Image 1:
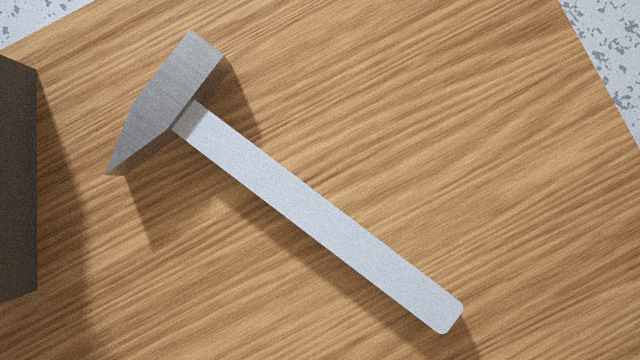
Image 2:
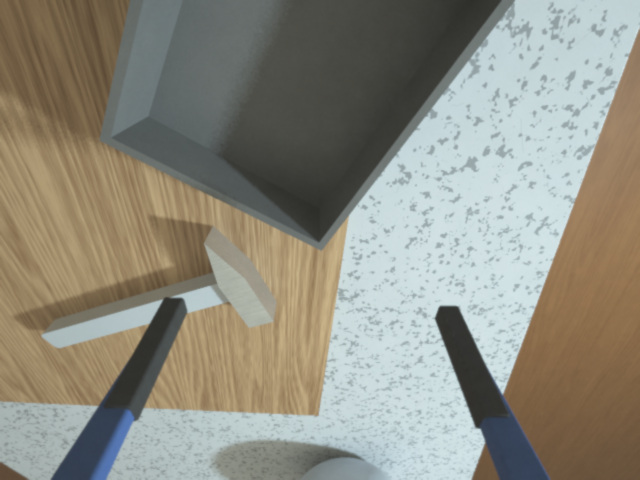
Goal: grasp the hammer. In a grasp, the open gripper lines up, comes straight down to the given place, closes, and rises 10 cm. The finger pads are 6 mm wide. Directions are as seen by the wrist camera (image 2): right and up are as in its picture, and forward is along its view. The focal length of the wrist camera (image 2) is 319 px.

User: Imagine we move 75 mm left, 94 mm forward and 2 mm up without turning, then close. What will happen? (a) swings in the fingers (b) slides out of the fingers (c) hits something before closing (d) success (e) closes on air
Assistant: d

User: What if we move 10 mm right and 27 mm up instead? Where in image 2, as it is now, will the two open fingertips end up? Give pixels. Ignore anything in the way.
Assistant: [210, 237] and [460, 245]

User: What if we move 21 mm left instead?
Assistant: [134, 304] and [384, 312]

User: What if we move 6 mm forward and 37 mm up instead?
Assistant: [192, 213] and [431, 221]

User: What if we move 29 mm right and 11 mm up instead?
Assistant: [259, 276] and [508, 283]

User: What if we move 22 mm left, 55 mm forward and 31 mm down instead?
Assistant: [187, 339] and [363, 344]

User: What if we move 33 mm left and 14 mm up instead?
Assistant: [103, 270] and [354, 277]

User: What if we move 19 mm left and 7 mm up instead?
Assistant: [139, 287] and [389, 295]

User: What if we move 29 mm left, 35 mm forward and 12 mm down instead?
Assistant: [158, 314] and [356, 319]
